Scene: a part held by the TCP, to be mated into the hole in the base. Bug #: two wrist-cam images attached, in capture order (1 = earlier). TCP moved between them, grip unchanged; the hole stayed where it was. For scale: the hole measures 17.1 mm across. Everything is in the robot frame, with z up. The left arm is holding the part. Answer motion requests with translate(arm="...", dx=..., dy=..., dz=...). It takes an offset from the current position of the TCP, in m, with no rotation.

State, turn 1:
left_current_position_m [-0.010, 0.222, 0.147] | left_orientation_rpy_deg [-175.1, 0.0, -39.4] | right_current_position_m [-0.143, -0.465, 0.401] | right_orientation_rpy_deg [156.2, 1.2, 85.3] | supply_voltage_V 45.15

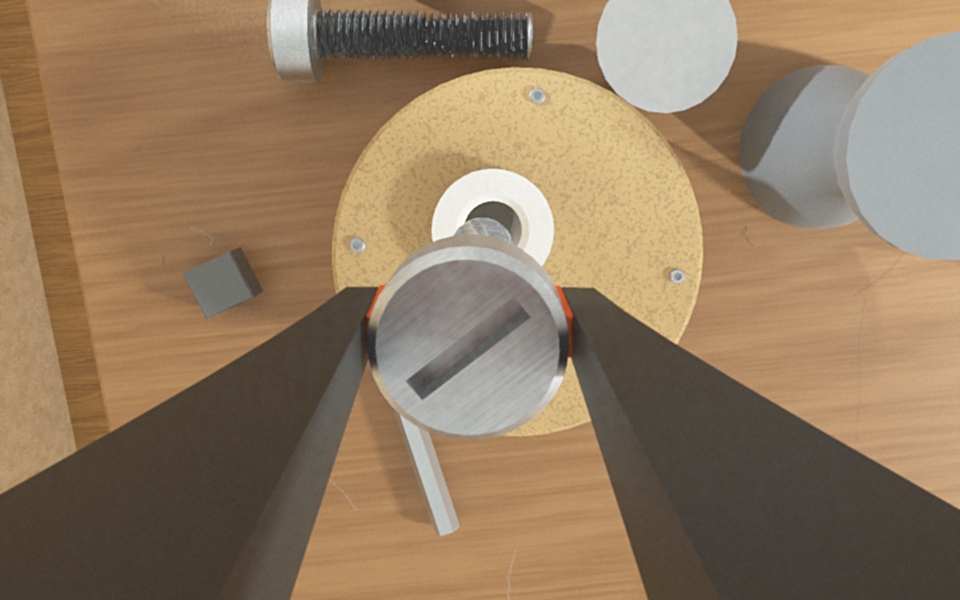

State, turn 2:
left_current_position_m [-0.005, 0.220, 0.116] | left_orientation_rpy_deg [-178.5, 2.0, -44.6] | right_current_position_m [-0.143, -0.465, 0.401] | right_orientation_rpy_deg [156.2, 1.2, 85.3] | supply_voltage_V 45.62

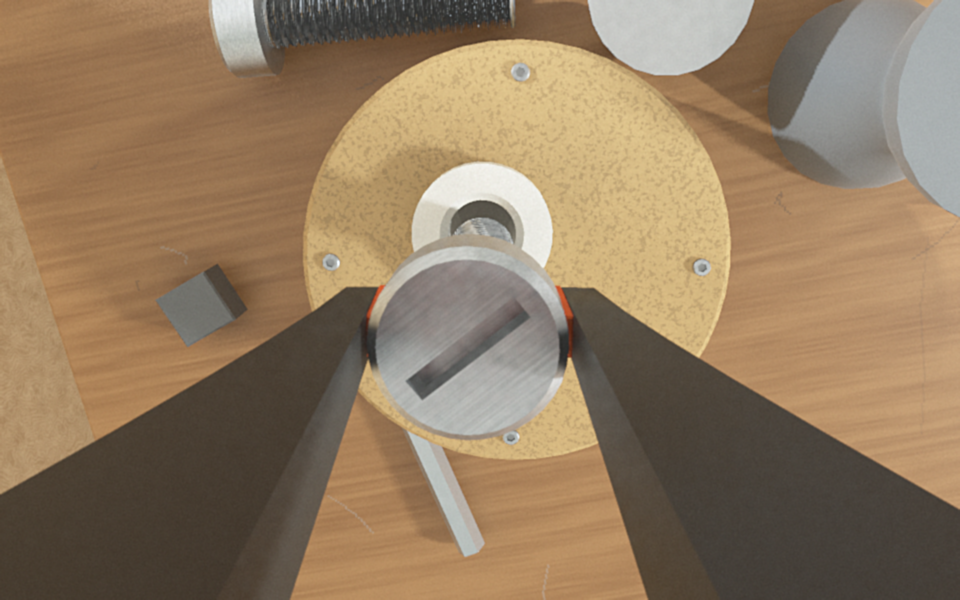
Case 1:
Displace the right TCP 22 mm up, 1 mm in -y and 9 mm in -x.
translate(arm="right", dx=-0.009, dy=-0.001, dz=0.022)
